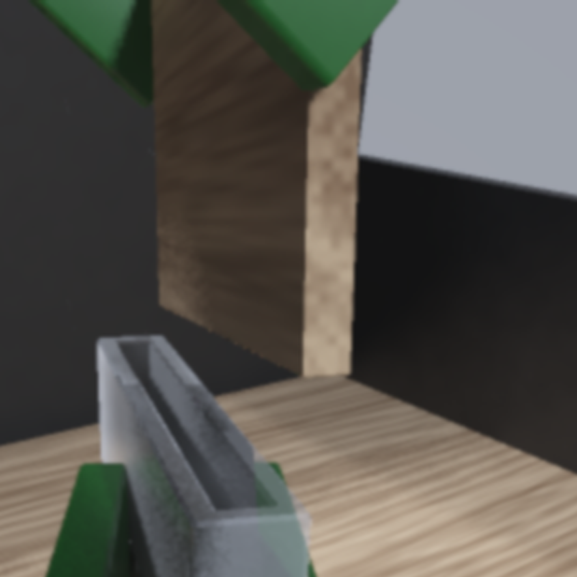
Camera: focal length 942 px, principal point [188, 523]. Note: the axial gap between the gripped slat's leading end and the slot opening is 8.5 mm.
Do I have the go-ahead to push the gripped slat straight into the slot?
No. Swing the gripped slat's rear end 5° towards the camera, pivoting on its leading end. Shift the gripped slat 0.61 cm left and 0.11 cm away from the camera. Then push it straight in.
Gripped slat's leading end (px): [226, 330]
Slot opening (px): [173, 400]
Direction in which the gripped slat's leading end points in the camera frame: [0.02, 0.95, 0.31]
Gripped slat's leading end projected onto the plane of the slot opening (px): [225, 403]
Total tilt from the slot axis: 5°
